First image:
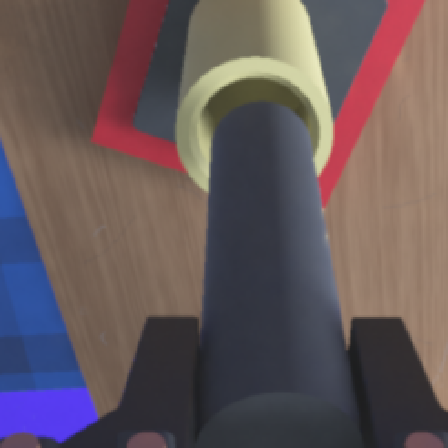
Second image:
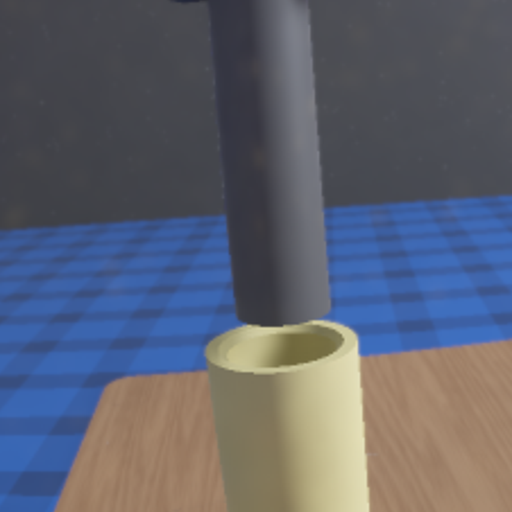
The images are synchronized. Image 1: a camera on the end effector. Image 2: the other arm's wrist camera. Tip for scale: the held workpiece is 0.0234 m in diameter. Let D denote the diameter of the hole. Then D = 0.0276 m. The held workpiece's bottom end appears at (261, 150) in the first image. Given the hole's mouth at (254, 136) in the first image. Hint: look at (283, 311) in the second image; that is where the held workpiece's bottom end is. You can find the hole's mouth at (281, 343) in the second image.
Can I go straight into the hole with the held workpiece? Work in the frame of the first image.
Yes. It's lined up and straight, so guide it straight in.
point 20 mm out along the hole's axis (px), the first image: (256, 174)
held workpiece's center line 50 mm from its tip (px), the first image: (267, 266)
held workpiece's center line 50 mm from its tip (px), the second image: (265, 107)
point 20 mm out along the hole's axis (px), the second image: (273, 266)
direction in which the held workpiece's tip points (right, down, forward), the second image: [0.07, 0.98, 0.19]
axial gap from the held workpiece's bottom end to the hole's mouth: 8.4 mm
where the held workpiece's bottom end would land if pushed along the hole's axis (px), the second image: (286, 343)
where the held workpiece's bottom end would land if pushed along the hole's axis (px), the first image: (260, 135)
